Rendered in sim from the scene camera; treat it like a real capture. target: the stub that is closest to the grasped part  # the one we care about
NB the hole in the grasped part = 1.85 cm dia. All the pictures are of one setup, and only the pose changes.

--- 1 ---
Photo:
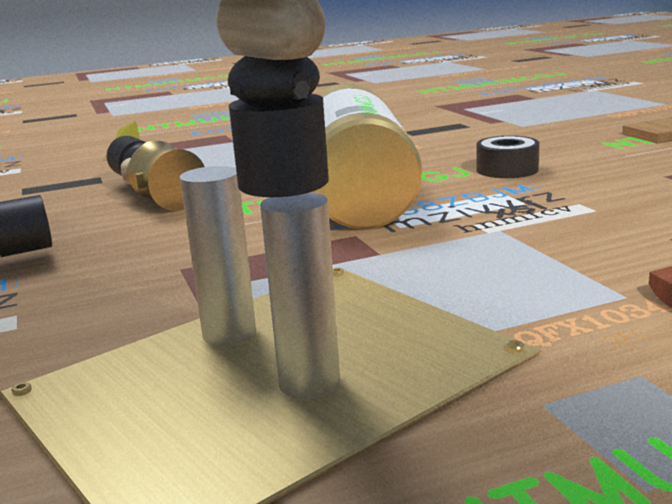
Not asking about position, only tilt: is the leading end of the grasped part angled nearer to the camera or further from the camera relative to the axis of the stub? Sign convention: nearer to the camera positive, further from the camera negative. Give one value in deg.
-1
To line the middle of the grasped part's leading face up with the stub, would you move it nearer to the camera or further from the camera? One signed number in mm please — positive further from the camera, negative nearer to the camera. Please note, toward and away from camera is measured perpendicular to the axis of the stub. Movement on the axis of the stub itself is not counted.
0.5

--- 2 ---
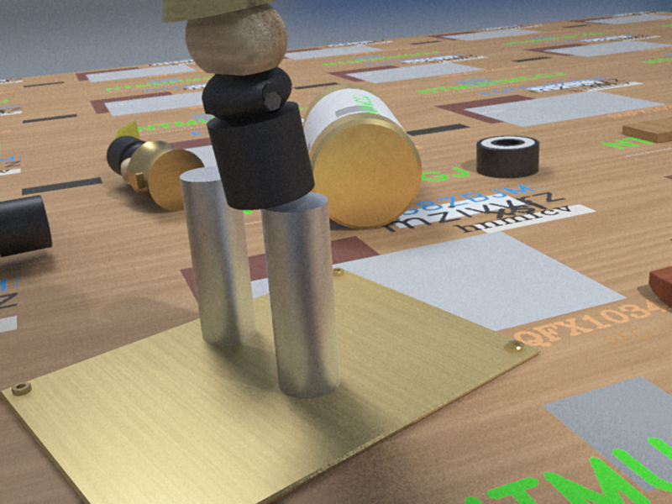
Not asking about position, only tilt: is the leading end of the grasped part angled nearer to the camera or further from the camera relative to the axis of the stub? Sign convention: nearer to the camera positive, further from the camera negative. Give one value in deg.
-1
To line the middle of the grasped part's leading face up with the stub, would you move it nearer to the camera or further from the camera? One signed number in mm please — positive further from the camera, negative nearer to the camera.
-0.8

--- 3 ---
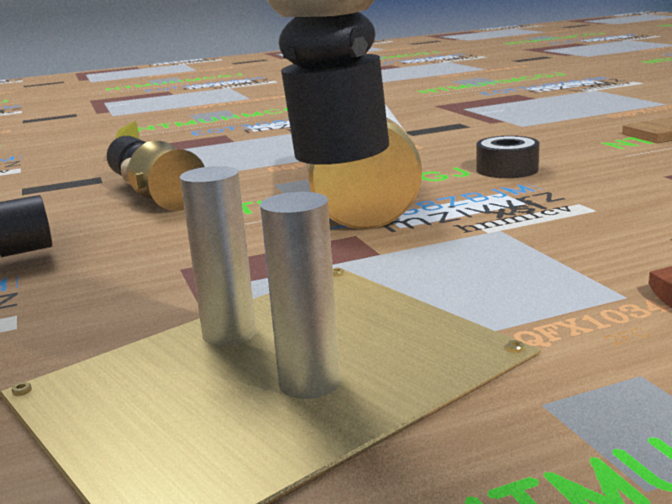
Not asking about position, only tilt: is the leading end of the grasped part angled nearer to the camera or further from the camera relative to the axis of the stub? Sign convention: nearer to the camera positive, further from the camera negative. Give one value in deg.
-1
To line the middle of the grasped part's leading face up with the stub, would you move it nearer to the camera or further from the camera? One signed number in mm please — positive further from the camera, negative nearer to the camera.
7.9

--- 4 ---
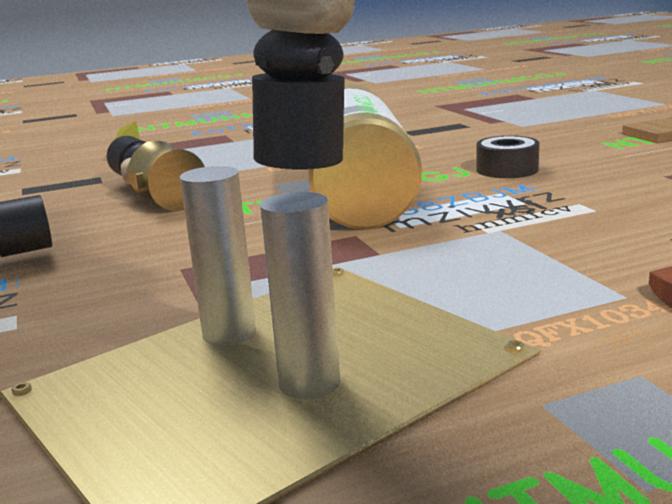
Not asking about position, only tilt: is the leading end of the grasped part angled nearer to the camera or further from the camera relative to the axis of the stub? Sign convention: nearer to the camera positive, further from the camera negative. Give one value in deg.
1
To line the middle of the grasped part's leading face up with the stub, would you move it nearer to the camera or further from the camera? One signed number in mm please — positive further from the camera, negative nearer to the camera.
-4.9

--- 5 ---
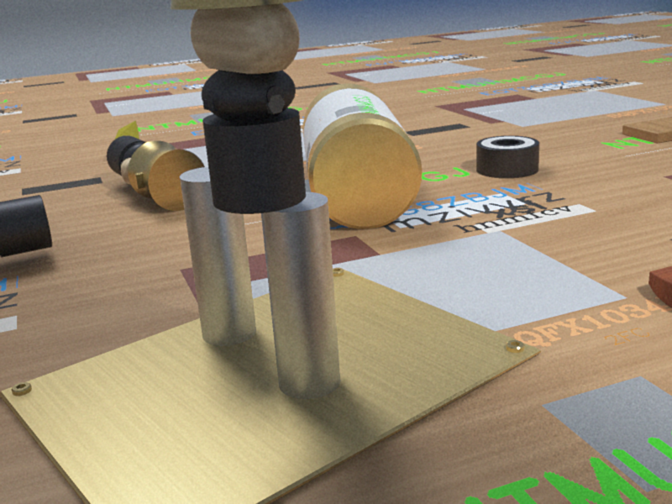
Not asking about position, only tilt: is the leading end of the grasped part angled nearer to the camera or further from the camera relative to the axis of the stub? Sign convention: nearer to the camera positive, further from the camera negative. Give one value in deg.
0
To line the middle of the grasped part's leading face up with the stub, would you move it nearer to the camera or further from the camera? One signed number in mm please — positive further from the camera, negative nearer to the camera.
5.7

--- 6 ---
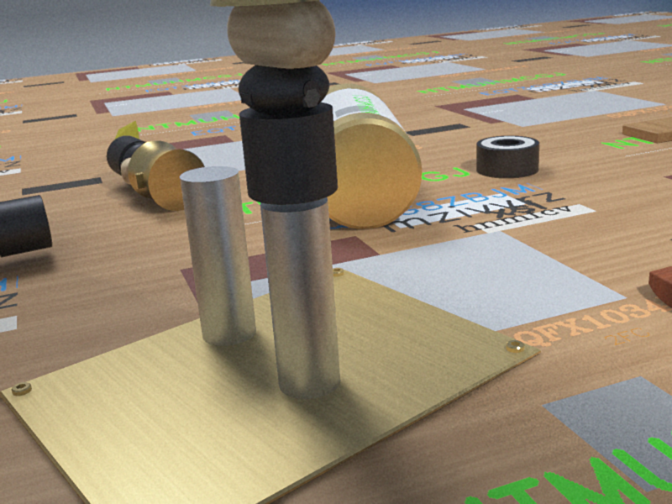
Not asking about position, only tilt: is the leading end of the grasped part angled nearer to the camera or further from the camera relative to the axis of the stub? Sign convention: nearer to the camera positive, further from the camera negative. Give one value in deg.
0
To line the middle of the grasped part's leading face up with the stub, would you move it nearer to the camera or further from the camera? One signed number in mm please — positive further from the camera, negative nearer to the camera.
0.0

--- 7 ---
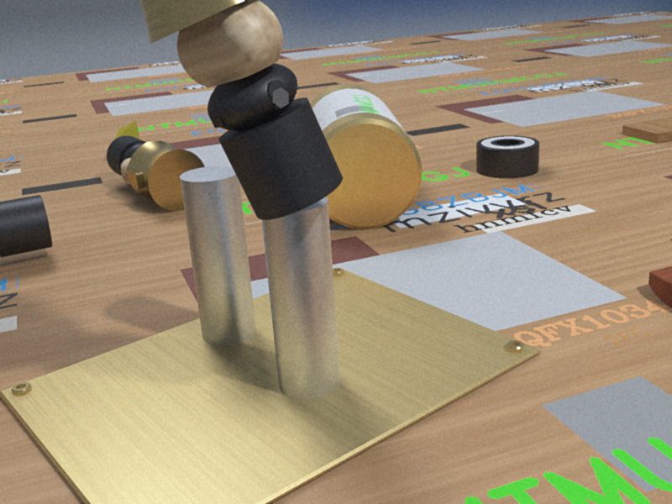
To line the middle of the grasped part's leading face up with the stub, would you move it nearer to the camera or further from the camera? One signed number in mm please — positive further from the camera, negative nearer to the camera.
10.0

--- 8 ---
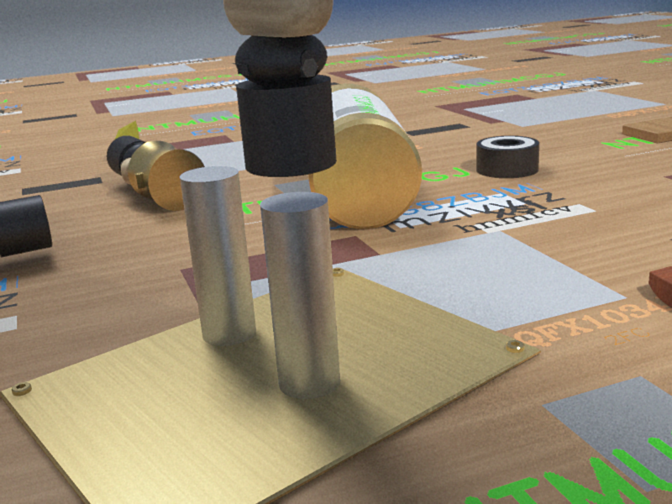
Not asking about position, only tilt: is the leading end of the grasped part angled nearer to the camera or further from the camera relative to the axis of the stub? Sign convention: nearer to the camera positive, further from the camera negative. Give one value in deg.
0
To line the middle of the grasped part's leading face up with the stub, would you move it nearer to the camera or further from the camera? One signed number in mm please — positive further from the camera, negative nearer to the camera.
0.0
